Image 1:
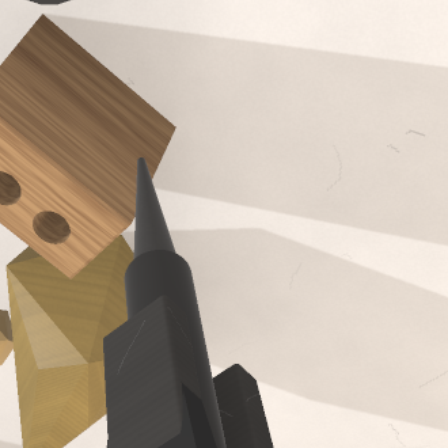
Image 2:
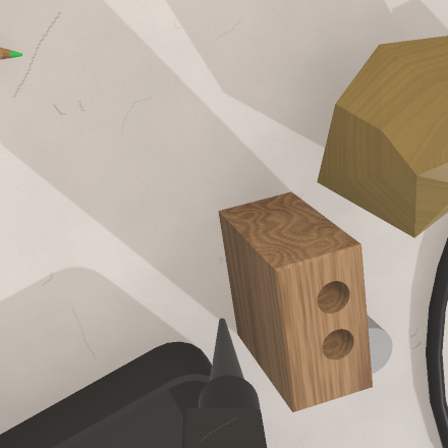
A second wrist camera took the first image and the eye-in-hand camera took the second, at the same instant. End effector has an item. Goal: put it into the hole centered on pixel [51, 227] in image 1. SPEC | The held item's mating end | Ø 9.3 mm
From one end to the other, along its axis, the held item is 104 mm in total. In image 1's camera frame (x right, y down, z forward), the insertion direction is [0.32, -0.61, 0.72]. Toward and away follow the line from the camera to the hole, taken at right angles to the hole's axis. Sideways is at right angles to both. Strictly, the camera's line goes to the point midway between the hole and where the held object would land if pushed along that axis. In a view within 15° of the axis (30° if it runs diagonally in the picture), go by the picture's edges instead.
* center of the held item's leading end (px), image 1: (141, 161)
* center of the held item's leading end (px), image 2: (222, 321)
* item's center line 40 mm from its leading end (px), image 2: (227, 383)
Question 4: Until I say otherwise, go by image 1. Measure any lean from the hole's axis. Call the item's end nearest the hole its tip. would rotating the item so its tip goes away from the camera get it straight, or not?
no
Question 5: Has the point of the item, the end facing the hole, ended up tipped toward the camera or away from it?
Away from it
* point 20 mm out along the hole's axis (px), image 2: (367, 330)
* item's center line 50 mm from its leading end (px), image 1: (158, 279)
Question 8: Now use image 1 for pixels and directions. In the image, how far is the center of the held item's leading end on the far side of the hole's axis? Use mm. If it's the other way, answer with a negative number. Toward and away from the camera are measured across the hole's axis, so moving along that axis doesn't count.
-32.3
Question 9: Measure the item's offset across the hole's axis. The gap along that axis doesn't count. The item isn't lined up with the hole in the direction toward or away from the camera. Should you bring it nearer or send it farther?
Farther
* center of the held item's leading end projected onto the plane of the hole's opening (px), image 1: (143, 157)
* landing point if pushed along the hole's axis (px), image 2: (220, 318)
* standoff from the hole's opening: 1.6 mm
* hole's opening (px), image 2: (333, 297)
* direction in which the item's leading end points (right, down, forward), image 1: [0.01, -0.56, 0.83]
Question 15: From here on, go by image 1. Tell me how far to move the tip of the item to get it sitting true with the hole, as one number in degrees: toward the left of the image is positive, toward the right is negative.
-14°
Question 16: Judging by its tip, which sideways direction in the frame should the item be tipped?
Right
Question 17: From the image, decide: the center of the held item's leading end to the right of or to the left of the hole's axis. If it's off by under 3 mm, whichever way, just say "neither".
right
